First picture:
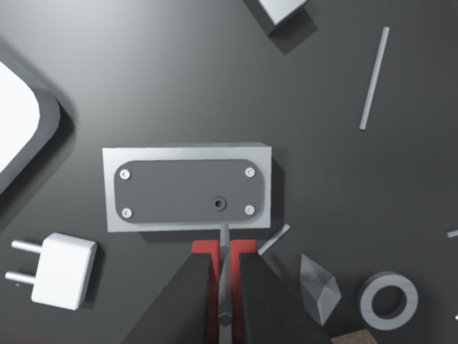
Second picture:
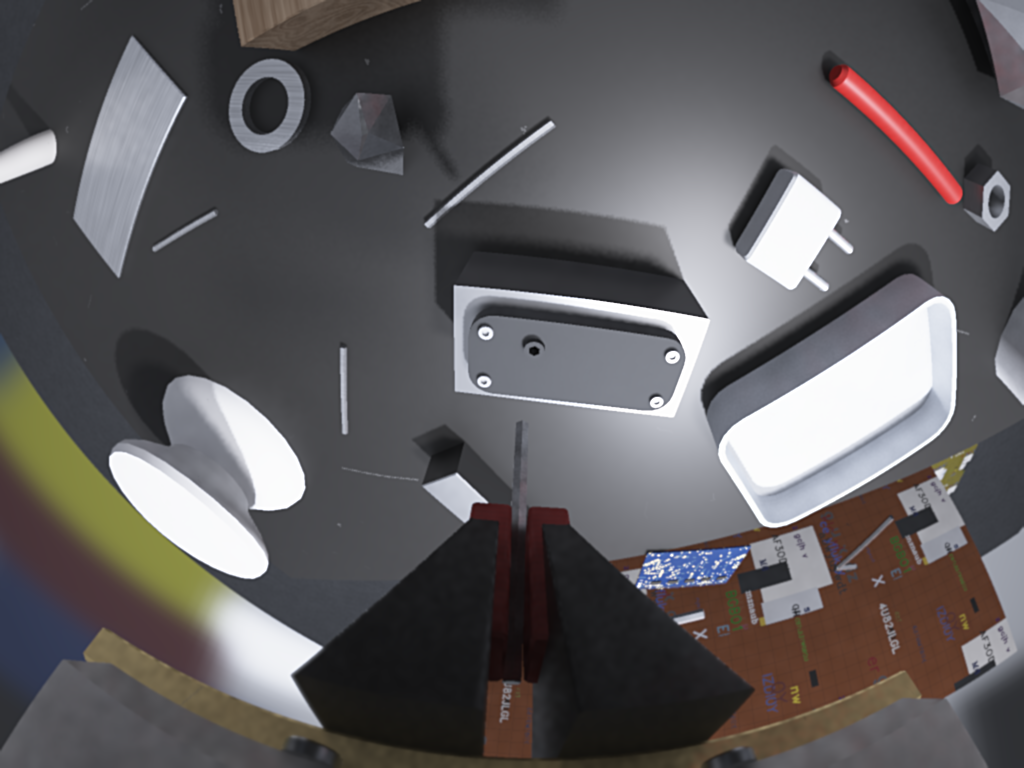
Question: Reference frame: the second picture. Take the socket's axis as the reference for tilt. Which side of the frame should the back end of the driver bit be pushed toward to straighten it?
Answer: Left
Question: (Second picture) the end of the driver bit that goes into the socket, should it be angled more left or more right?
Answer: right
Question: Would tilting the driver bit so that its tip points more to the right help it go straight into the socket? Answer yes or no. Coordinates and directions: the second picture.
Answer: yes
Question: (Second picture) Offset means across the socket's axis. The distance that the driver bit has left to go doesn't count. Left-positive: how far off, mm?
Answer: 1 mm
